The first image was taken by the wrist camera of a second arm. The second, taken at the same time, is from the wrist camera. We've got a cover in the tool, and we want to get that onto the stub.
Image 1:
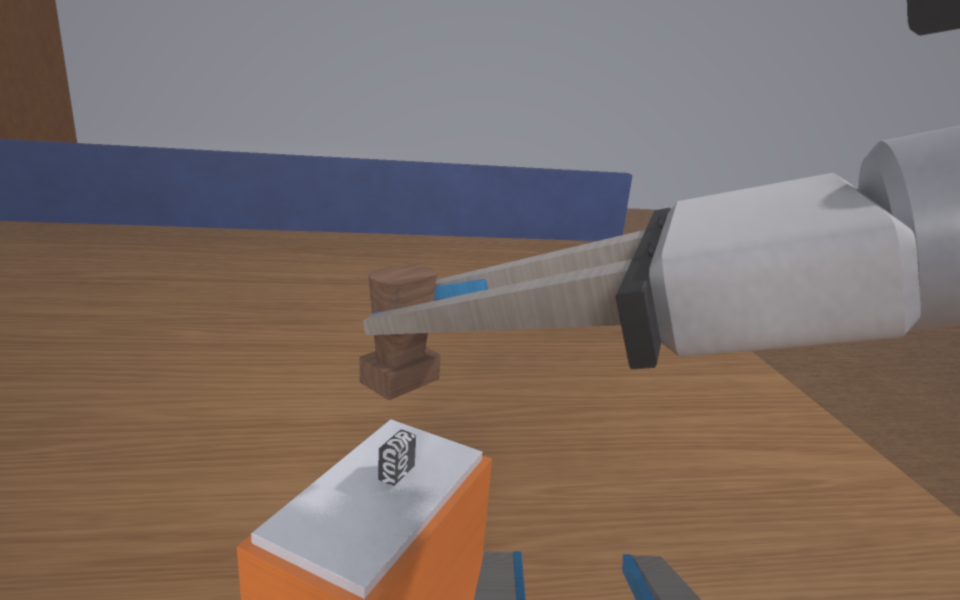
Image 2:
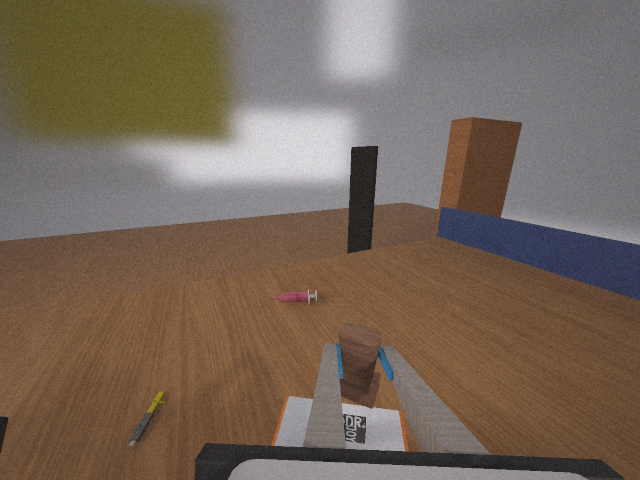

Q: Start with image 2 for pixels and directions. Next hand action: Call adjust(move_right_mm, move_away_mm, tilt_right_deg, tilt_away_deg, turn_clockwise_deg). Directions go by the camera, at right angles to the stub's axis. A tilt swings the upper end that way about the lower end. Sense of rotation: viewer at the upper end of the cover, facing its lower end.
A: adjust(0.0, 0.0, 0, 0, -17)
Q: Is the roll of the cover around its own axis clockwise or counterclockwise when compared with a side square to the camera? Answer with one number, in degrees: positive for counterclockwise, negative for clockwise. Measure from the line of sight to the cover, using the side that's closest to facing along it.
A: -15
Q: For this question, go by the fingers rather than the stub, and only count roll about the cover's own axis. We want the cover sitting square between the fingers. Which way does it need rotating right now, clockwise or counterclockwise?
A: It needs rotating counterclockwise, by 23°.
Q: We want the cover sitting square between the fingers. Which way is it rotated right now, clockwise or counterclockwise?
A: Right now it's rotated clockwise, by 23°.
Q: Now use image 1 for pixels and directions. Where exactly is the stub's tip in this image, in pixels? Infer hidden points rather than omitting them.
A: (397, 437)
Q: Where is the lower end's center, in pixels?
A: (399, 380)
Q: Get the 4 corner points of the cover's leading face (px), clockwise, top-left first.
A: (357, 382), (410, 362), (440, 379), (388, 401)
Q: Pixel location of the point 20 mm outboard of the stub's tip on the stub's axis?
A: (399, 389)
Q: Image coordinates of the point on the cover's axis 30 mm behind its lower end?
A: (402, 301)
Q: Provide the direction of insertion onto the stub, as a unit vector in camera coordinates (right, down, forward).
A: [-0.08, 0.93, 0.36]
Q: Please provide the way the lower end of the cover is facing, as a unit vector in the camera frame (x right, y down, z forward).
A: [-0.08, 0.93, 0.36]
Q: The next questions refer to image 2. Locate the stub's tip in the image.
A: (354, 418)
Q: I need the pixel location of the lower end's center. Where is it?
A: (356, 389)
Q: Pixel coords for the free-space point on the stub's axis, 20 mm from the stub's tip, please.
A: (356, 394)
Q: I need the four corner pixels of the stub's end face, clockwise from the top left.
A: (346, 414), (363, 417), (363, 422), (345, 420)
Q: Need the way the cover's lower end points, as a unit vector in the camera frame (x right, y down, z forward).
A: [0.00, 0.95, 0.31]
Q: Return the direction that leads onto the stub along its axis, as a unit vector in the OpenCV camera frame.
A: [0.00, 0.95, 0.31]
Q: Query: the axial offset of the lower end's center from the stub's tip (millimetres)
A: 23 mm
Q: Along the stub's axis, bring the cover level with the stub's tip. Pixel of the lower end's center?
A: (354, 418)
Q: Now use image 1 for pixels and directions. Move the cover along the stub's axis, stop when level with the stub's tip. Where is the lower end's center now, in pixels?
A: (397, 437)
